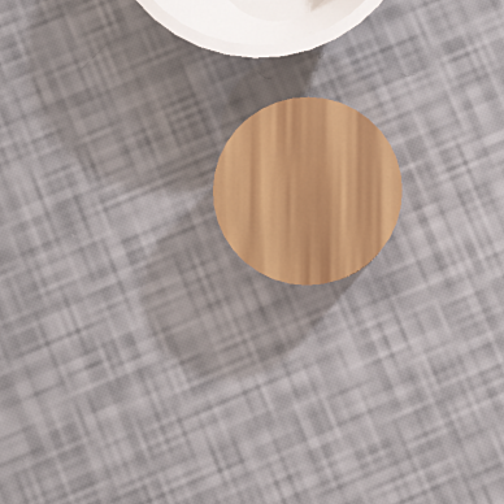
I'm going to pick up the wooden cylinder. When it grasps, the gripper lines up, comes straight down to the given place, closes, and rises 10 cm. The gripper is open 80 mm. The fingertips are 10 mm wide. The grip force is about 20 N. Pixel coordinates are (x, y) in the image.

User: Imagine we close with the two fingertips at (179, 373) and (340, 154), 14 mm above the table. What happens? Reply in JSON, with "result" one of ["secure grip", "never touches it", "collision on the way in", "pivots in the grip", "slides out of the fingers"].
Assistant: {"result": "collision on the way in"}
